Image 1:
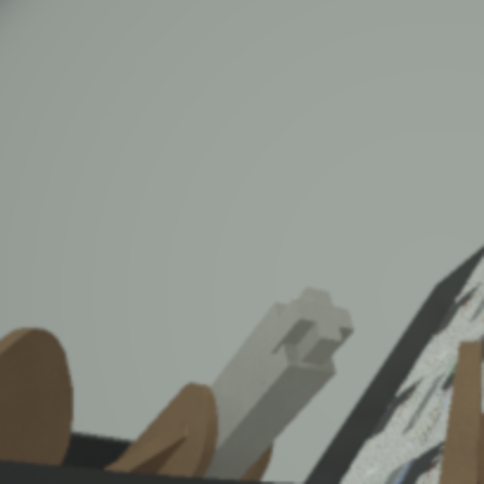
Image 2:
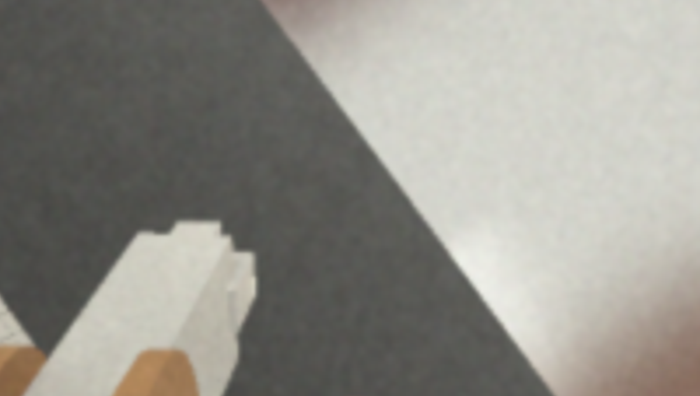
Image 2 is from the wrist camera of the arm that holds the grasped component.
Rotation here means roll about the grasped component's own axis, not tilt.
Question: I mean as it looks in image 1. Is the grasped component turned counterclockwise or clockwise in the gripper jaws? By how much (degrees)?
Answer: 1° counterclockwise
